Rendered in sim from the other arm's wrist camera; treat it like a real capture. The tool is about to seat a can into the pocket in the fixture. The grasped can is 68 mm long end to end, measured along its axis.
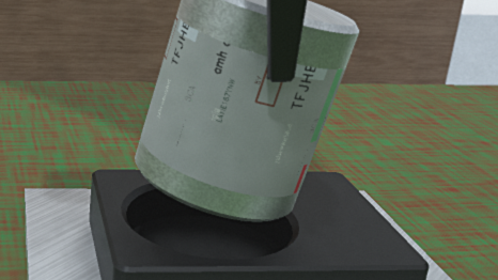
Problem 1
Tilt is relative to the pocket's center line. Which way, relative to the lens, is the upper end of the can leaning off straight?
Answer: Away from the lens

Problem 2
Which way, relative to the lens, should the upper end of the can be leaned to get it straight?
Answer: Toward the lens

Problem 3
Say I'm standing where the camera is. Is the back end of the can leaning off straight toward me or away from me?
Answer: Away

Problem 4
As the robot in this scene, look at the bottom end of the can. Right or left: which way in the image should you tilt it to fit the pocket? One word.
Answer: right

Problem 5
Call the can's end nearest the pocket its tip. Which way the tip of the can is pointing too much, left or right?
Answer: It points too much to the left.
